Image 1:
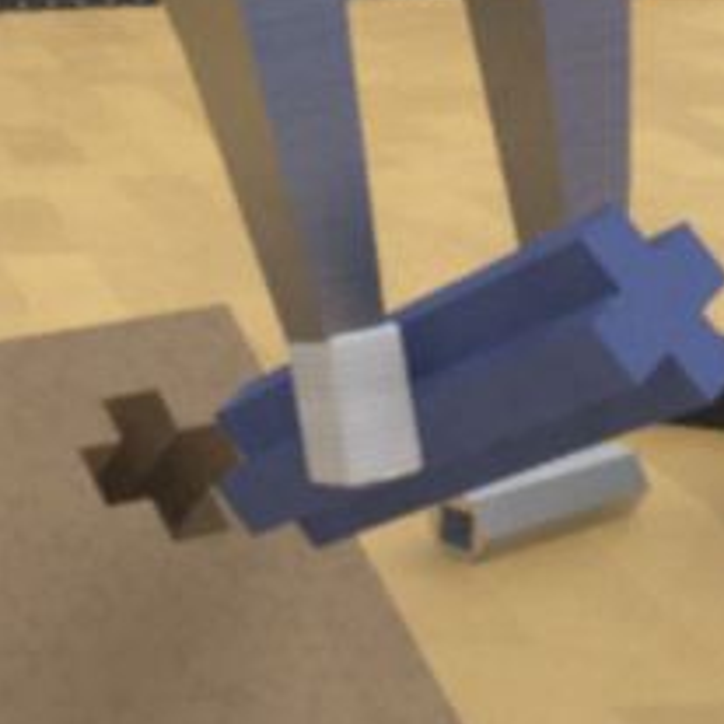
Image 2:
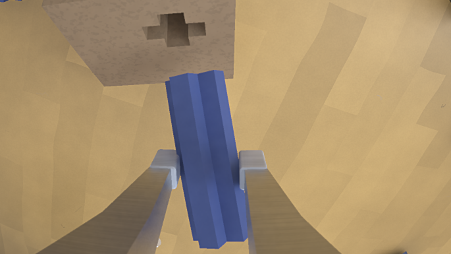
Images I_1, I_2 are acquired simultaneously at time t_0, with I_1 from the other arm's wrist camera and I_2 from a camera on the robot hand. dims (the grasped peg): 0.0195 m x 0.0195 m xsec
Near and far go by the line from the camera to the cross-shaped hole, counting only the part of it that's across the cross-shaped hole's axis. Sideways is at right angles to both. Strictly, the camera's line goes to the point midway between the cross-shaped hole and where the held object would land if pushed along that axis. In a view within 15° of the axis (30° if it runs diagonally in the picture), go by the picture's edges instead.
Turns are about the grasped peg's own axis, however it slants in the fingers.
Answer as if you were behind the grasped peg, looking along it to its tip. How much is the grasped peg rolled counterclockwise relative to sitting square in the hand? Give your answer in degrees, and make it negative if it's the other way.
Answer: 25
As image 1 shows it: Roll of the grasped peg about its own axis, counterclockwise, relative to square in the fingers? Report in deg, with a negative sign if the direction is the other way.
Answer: 25
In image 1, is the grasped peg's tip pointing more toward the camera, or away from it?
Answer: away
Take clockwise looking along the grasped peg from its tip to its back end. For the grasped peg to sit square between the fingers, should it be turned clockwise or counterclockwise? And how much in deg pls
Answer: 25° counterclockwise
